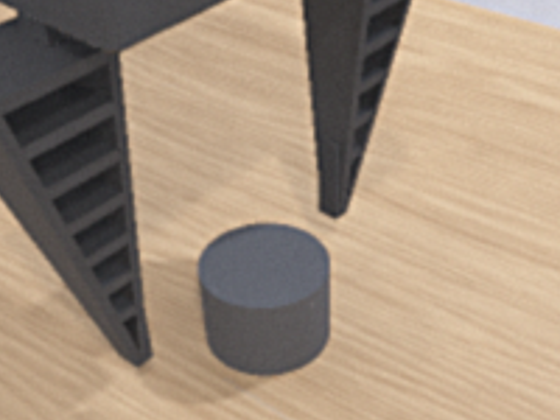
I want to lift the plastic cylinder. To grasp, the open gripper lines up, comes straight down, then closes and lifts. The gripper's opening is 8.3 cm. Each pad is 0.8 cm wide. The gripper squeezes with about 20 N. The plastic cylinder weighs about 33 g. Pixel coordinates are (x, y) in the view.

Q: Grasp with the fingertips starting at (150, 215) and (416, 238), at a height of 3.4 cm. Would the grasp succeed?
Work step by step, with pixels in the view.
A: Way in: clear.
Between the pads: nothing. They close 0.6 cm short of it.
Answer: No
